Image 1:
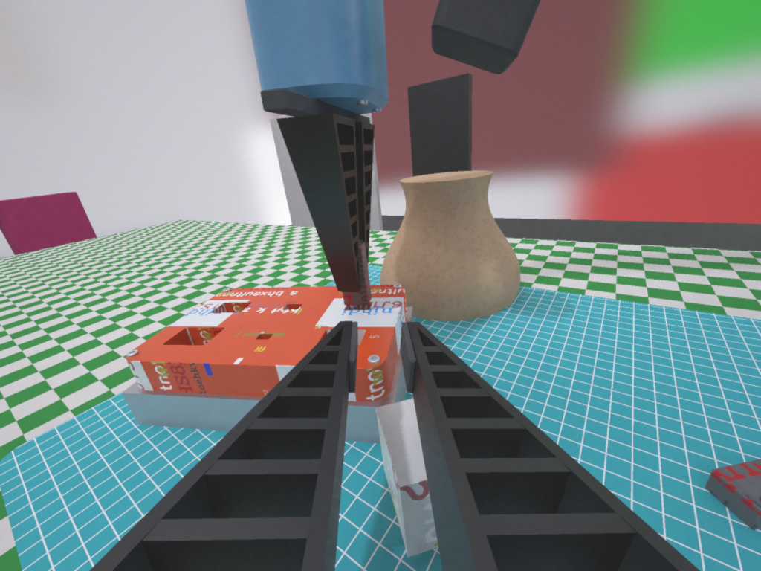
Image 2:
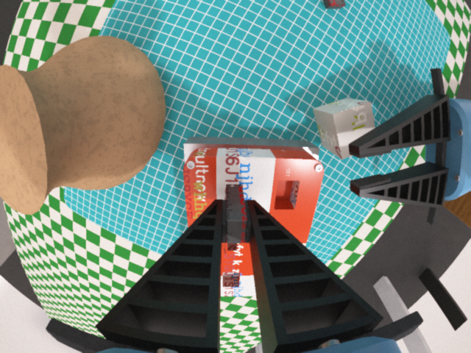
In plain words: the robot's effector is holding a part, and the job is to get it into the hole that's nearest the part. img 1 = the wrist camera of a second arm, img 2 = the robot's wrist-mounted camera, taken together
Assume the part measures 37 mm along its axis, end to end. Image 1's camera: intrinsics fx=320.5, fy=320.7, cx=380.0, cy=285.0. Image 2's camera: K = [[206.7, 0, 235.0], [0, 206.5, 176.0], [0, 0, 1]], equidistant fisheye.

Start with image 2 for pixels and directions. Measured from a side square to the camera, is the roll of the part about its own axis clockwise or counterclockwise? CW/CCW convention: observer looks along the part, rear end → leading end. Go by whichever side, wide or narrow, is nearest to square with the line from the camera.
clockwise
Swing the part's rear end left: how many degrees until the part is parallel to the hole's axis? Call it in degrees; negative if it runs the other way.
0
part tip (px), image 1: [358, 301]
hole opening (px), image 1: [358, 306]
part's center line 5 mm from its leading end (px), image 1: [357, 294]
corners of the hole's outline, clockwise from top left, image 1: [348, 302], [373, 301], [369, 310], [343, 310]
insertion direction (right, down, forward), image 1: [0.10, 0.92, 0.38]
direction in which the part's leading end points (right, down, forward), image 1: [0.10, 0.92, 0.38]
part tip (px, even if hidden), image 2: [234, 197]
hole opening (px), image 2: [234, 195]
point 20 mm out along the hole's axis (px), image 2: [235, 211]
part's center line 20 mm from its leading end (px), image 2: [235, 214]
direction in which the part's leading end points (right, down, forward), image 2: [-0.03, -0.40, 0.92]
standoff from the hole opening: 3 mm
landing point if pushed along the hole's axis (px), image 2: [234, 194]
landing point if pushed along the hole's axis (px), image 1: [358, 306]
